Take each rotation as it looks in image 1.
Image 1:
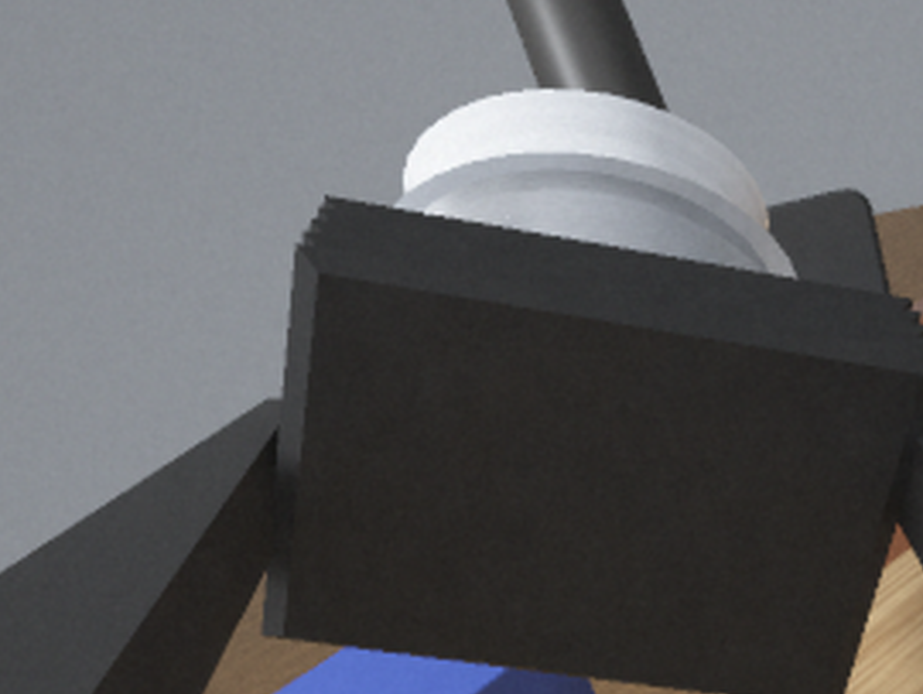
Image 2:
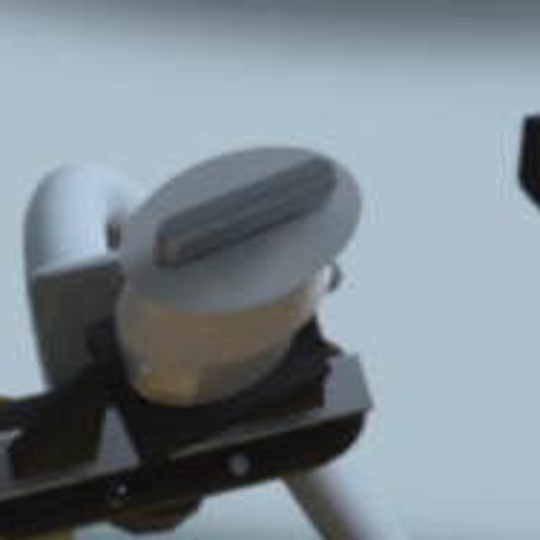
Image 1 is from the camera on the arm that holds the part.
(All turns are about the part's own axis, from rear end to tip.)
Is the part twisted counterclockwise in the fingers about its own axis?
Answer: No

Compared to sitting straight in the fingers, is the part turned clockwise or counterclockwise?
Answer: Clockwise
